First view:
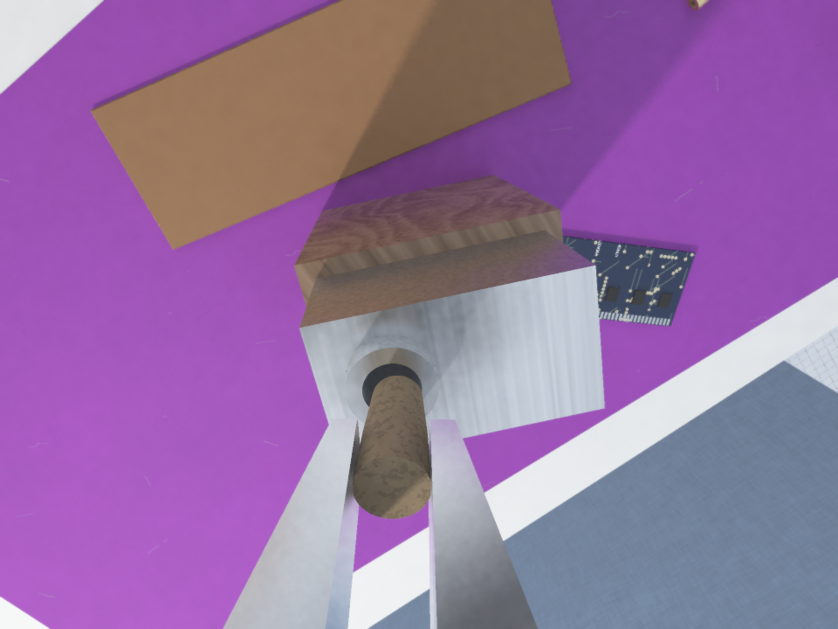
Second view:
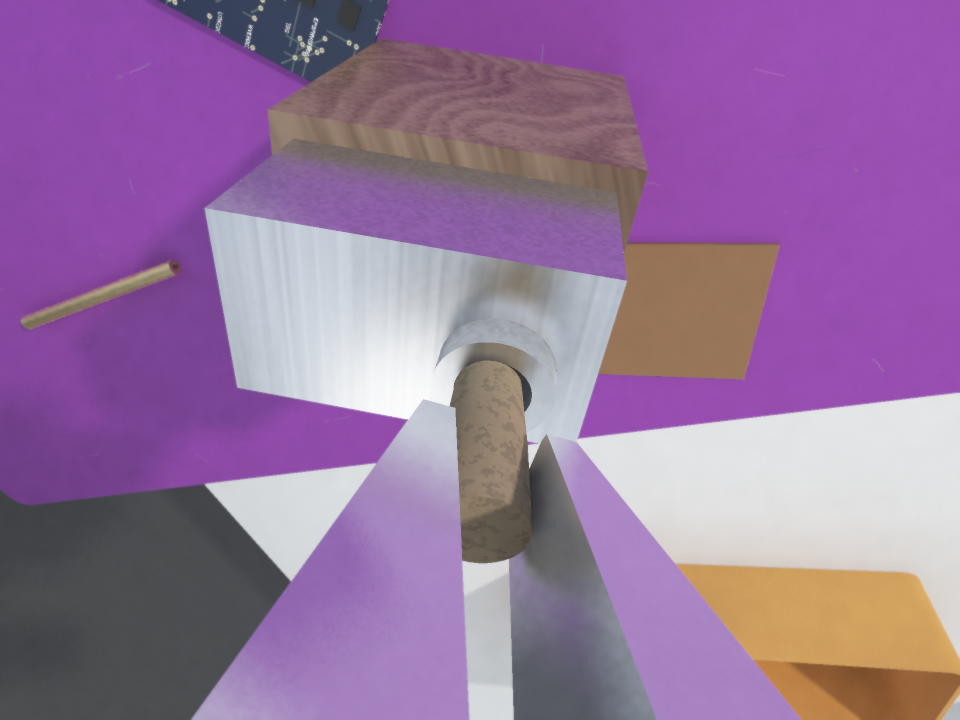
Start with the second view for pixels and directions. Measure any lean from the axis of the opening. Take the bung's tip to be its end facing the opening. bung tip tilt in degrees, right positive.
-5
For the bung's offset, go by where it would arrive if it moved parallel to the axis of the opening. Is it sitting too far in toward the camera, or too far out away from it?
Too far in toward the camera
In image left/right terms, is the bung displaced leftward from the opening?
Yes
